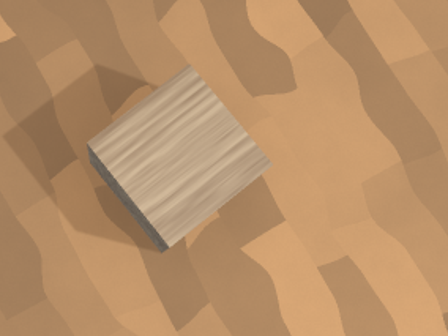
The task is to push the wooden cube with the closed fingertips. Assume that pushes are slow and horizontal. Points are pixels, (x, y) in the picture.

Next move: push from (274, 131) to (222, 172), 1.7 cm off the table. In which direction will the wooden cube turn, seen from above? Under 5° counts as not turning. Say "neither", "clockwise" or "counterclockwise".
clockwise
